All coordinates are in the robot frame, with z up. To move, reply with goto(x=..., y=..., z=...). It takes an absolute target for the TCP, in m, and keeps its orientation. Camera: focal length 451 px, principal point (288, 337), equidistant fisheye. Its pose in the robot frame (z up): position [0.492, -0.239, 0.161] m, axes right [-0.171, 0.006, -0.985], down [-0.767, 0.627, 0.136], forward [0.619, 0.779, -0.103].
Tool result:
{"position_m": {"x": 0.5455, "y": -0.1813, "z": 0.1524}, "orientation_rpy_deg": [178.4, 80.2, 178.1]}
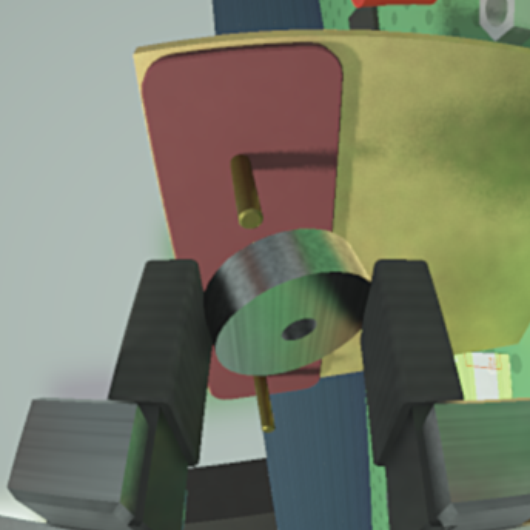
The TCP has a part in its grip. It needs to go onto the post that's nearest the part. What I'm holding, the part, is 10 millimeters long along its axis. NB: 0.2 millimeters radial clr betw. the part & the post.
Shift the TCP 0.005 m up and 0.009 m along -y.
goto(x=0.5455, y=-0.1903, z=0.1574)
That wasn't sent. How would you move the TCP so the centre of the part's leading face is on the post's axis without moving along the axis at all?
goto(x=0.5455, y=-0.1747, z=0.1548)
